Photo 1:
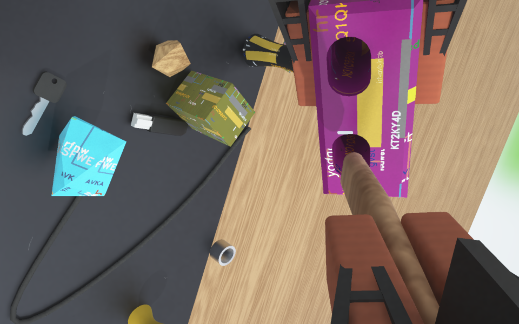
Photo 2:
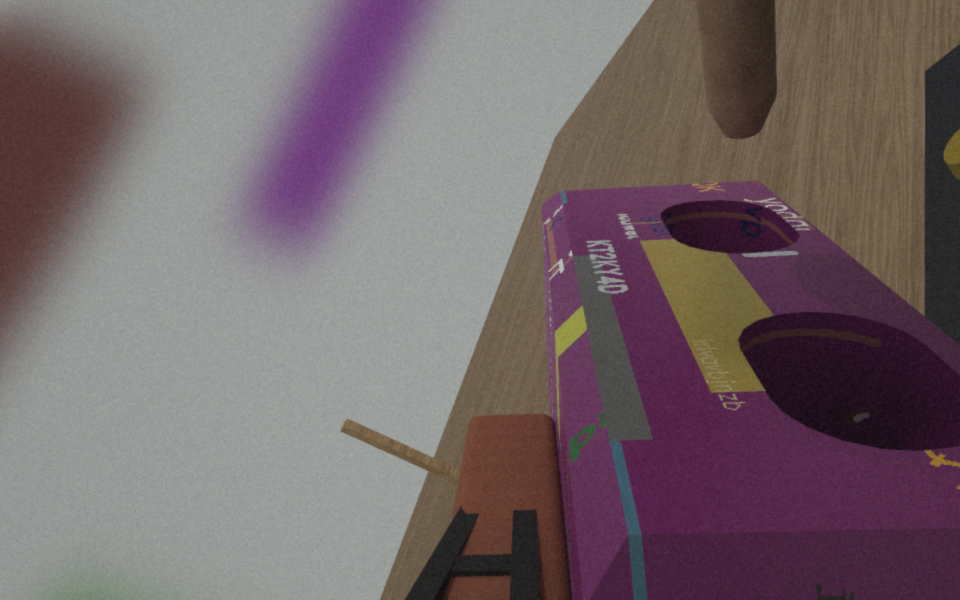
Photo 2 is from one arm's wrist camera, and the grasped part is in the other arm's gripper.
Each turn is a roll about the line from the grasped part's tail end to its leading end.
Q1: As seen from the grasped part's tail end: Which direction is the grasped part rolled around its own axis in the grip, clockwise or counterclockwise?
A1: Clockwise
